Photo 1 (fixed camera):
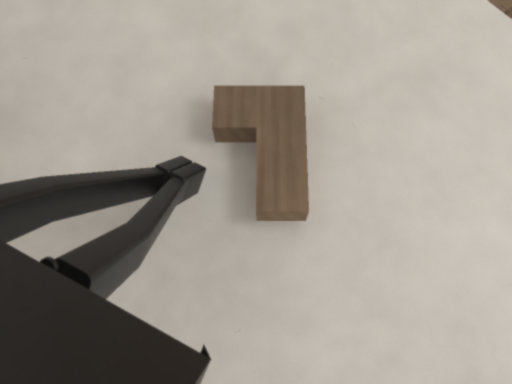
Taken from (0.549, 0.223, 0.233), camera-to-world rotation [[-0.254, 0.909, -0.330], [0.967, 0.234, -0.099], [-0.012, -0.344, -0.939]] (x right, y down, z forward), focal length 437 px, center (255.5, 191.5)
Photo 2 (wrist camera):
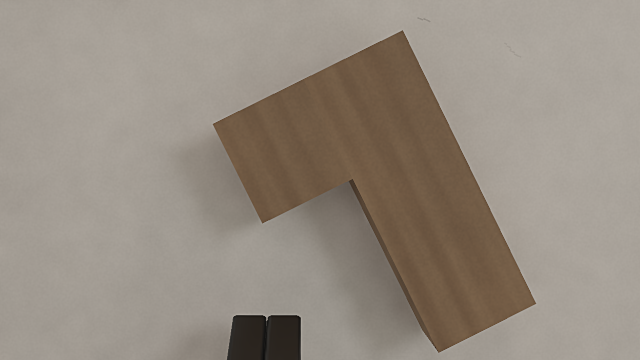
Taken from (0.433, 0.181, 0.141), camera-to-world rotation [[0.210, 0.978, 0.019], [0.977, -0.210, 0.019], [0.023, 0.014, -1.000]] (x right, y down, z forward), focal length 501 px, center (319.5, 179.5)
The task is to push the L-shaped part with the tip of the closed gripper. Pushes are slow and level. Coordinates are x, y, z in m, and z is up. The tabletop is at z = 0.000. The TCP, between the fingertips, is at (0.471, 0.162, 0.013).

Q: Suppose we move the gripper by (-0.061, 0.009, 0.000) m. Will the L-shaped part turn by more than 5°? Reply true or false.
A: true
